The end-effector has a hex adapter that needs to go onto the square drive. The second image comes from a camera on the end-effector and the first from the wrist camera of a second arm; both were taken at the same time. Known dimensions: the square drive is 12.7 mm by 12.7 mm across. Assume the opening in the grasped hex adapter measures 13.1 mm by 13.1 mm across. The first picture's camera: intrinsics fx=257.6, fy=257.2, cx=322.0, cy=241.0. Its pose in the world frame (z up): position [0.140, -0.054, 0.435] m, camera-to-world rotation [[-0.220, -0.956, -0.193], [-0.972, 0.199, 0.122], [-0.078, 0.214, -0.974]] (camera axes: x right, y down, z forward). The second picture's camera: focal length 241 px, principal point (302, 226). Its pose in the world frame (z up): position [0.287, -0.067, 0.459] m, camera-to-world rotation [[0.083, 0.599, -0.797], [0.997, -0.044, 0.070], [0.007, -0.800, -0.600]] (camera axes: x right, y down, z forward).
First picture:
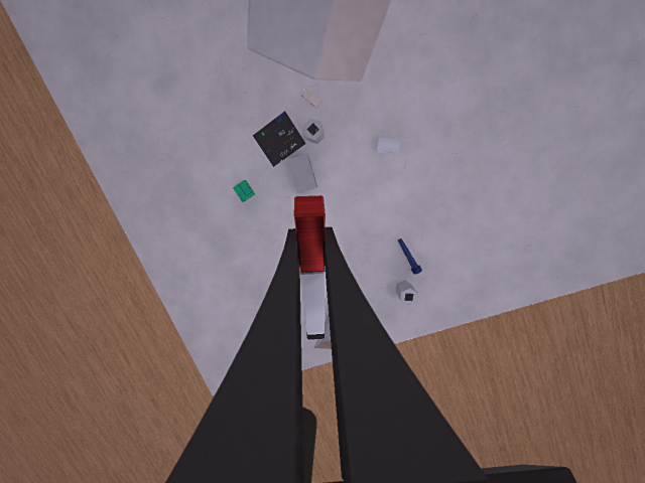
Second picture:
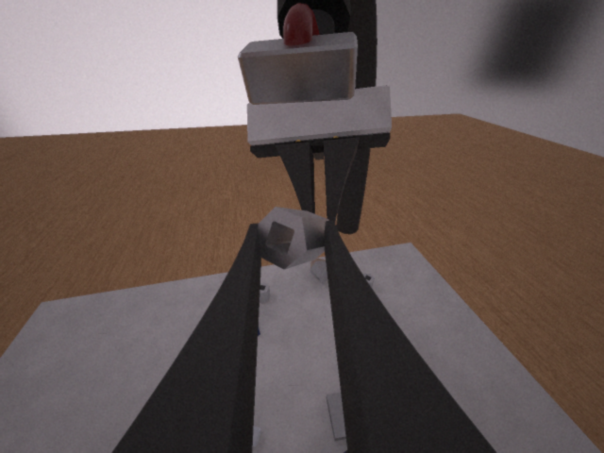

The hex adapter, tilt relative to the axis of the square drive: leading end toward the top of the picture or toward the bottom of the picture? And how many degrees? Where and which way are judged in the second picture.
up, 1°

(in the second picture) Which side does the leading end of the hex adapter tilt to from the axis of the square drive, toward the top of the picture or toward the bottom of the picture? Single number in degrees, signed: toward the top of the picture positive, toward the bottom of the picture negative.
1

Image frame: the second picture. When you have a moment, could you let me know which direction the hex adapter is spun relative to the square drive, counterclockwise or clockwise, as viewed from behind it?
Clockwise

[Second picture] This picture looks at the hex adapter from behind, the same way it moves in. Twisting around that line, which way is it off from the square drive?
Clockwise.

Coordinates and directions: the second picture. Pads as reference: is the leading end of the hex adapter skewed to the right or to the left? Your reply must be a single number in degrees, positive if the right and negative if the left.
28

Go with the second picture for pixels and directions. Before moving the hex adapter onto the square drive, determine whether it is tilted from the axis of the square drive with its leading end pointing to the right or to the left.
right

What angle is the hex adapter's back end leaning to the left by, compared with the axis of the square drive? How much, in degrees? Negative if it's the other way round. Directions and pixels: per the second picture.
17

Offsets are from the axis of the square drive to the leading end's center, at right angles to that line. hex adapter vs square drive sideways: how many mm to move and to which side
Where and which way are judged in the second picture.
0.8 mm, right

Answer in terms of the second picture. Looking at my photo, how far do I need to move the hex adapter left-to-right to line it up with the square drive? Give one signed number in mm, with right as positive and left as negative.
+0.8 mm

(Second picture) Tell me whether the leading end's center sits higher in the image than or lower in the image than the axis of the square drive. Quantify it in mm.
higher, 5.5 mm

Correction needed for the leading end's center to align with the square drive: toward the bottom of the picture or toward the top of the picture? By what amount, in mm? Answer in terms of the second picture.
down, 5.5 mm
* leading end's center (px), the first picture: (304, 55)
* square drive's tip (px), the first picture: (309, 204)
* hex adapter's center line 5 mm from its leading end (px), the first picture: (309, 30)
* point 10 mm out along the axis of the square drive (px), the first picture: (308, 184)
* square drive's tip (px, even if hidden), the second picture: (319, 241)
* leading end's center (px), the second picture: (310, 235)
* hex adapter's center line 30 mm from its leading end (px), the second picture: (287, 237)
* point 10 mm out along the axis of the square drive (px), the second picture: (318, 241)
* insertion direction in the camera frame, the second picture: [0.15, 0.03, 0.99]
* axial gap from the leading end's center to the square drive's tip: 53.1 mm
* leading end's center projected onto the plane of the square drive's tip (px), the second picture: (318, 234)
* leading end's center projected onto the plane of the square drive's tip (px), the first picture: (311, 213)
